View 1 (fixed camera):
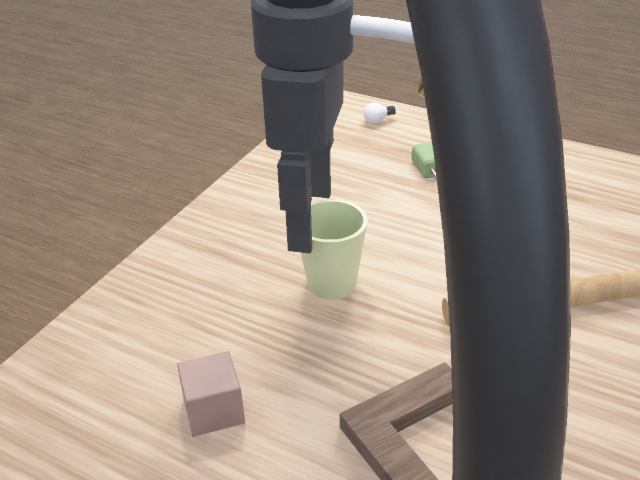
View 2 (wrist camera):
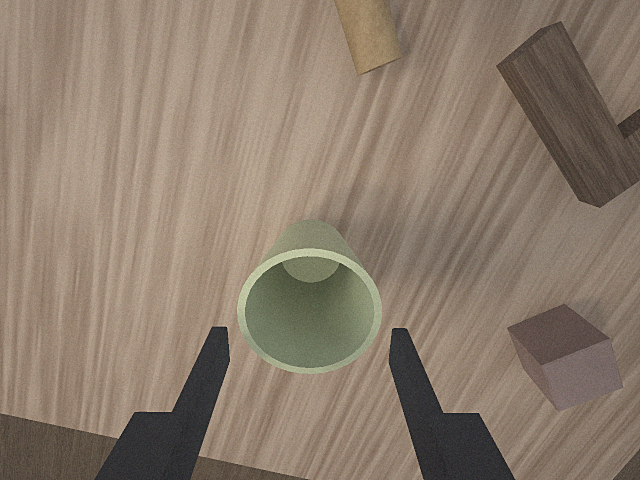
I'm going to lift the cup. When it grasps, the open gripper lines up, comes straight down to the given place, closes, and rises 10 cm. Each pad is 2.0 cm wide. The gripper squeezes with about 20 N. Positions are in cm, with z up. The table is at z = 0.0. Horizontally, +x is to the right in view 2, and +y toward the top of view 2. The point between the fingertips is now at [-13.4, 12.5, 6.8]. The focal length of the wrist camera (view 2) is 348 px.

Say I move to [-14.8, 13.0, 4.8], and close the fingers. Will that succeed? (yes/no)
no

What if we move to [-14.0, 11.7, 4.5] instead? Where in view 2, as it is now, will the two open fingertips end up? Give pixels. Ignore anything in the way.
[228, 329] and [367, 330]

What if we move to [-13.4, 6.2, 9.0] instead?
[231, 479] and [389, 479]

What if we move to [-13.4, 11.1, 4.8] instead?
[239, 340] and [379, 341]

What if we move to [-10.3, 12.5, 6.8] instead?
[294, 341] and [453, 343]

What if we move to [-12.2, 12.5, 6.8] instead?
[255, 342] and [414, 343]

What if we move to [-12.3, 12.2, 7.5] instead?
[251, 355] and [415, 357]
